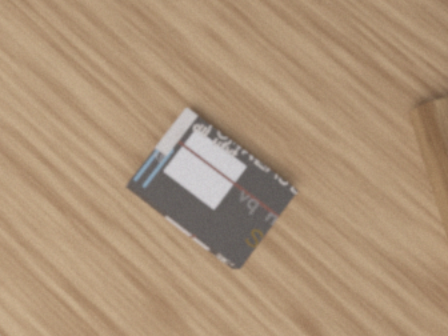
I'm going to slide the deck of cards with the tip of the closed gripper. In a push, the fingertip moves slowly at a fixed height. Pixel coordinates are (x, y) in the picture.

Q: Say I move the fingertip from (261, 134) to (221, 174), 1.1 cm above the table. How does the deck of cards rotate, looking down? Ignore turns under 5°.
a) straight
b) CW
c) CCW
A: a
